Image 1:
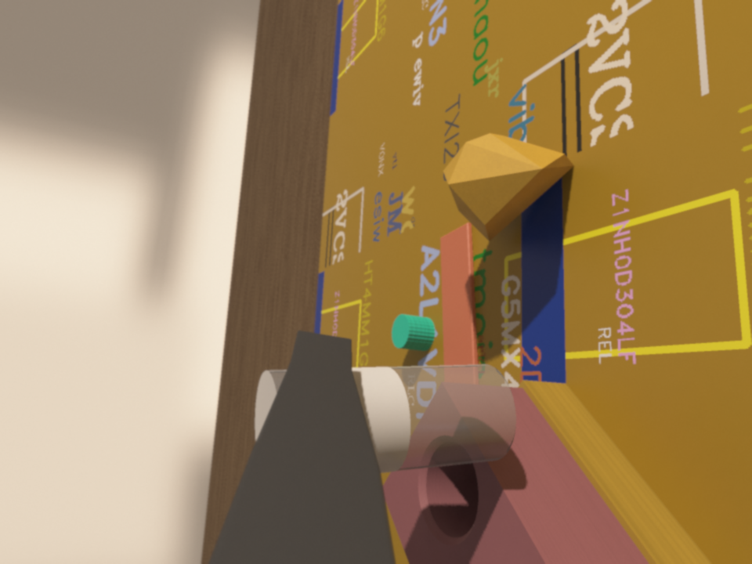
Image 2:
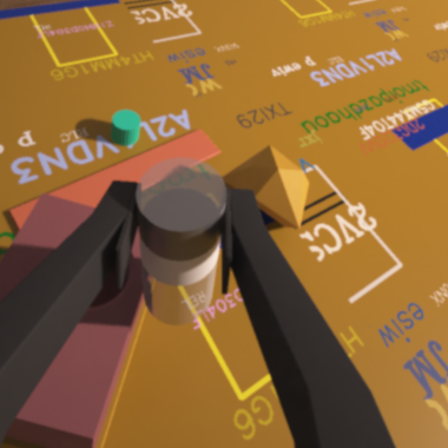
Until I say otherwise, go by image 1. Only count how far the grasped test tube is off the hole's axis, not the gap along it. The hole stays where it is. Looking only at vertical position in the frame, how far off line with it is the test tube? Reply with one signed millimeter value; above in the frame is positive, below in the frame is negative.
+22.0 mm
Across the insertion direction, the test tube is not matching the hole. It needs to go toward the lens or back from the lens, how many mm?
Back from the lens, 26.5 mm.
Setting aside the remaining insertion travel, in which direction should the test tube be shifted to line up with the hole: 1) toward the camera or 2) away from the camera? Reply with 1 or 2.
2
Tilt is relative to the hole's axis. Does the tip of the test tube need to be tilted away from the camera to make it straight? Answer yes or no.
yes
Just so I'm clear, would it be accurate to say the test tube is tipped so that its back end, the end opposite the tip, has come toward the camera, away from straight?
No
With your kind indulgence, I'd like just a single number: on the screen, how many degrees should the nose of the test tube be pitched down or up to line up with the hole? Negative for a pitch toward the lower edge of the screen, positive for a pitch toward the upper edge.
-4.9°
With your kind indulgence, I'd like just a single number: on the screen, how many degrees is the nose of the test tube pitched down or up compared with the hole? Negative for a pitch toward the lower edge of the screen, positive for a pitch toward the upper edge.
+4.9°
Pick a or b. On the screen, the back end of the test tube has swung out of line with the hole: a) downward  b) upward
a
